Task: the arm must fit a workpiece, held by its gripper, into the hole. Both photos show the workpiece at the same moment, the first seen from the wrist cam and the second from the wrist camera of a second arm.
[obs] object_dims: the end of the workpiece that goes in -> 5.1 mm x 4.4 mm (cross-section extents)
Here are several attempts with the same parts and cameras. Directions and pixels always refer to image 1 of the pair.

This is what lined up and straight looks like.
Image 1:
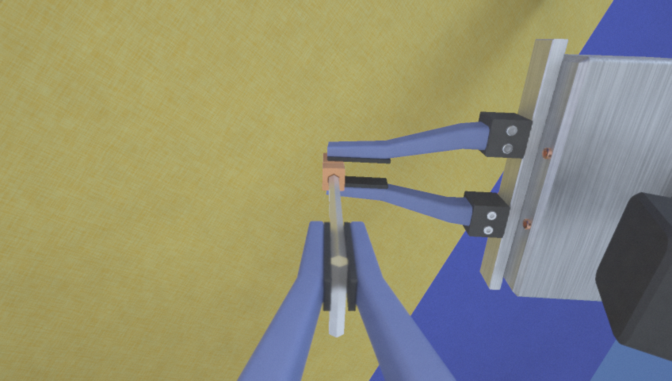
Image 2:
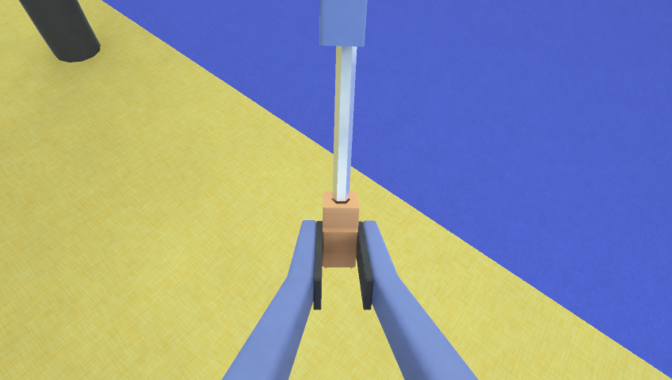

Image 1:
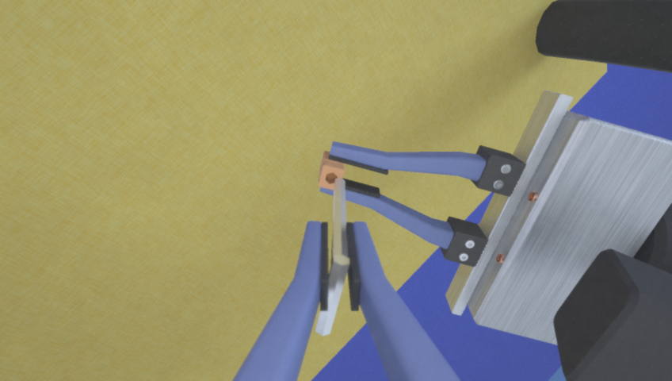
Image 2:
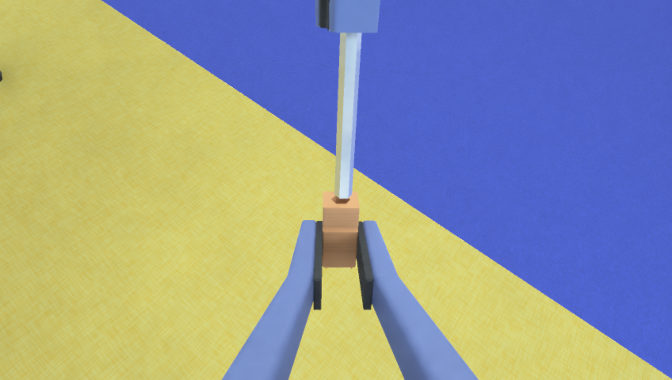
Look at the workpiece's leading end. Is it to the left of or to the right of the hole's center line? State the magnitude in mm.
Right, 3.7 mm
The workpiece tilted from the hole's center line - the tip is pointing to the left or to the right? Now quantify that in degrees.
Right, 1°
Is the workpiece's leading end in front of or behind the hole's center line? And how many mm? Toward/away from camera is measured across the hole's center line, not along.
Behind, 0.6 mm

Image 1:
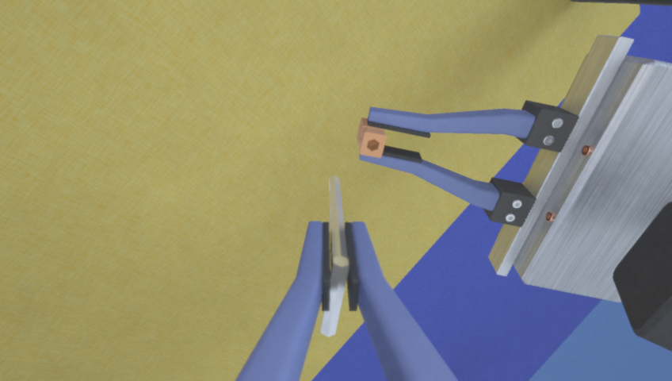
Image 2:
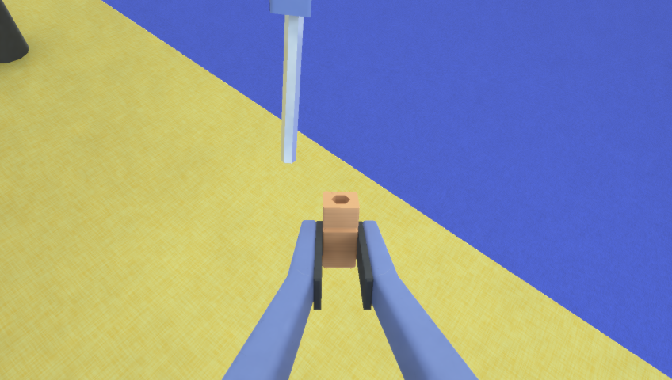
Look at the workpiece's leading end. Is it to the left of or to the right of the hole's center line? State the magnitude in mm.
Left, 19.4 mm
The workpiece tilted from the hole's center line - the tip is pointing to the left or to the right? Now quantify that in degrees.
Left, 2°
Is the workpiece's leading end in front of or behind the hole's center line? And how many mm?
Behind, 11.7 mm

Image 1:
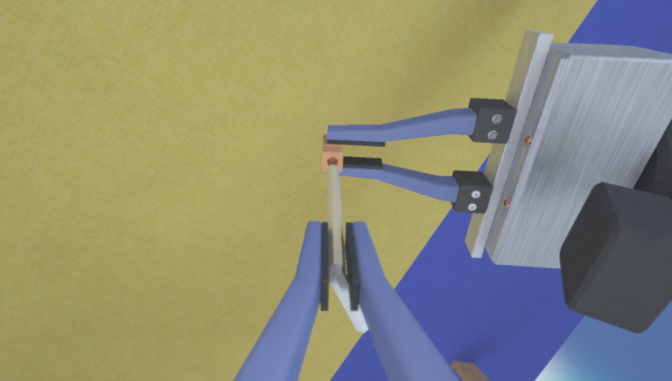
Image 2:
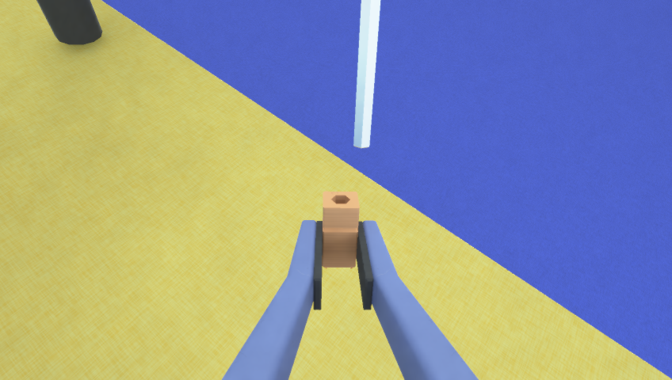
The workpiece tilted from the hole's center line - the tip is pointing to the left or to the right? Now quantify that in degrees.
0°
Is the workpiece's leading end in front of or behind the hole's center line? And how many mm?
In front, 5.3 mm

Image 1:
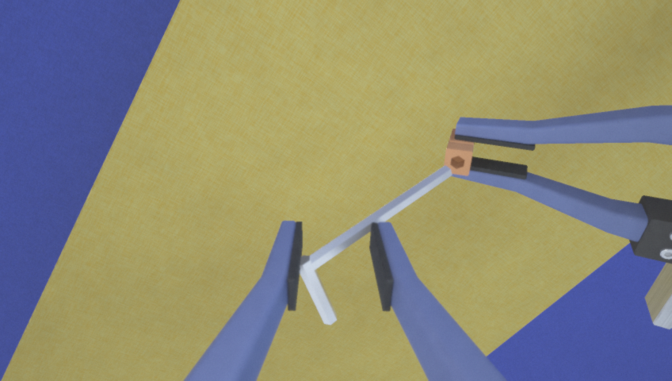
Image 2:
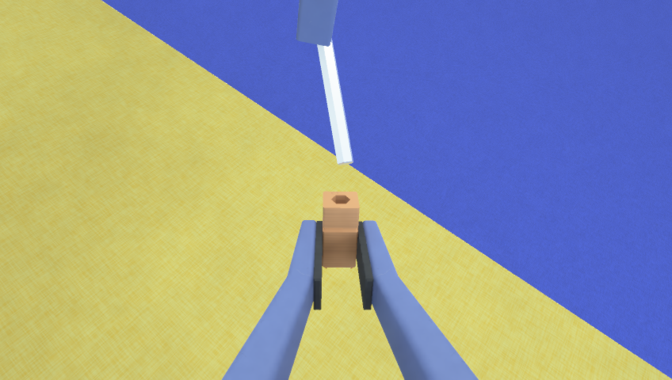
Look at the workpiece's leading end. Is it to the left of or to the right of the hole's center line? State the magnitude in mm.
Left, 2.8 mm
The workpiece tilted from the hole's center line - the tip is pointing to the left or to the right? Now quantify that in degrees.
Right, 31°
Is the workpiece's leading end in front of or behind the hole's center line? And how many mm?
In front, 1.0 mm
